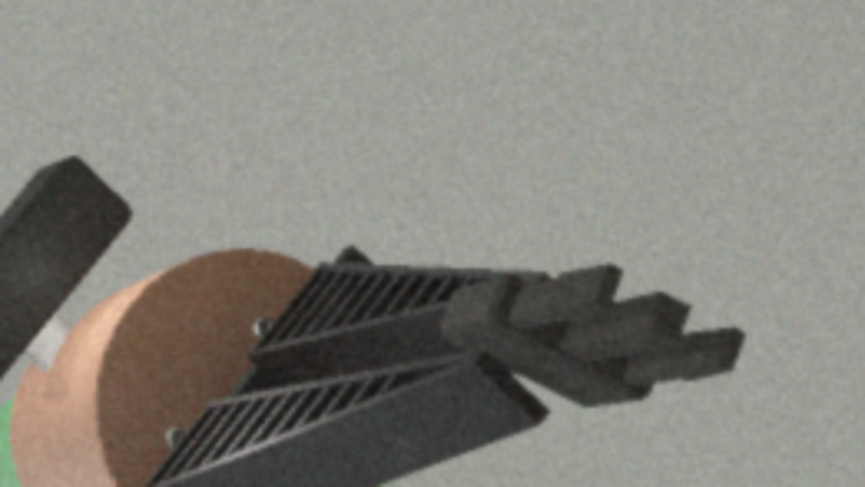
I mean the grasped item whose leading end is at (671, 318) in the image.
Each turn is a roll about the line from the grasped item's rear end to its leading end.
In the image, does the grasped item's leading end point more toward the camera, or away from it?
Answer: Toward
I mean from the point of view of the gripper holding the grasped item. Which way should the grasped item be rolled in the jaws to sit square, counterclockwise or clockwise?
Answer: Counterclockwise
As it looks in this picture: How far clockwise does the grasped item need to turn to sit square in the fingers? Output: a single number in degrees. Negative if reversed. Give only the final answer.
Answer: +16.9
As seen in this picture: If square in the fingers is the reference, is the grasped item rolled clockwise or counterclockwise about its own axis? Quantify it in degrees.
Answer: Counterclockwise, 16.9°
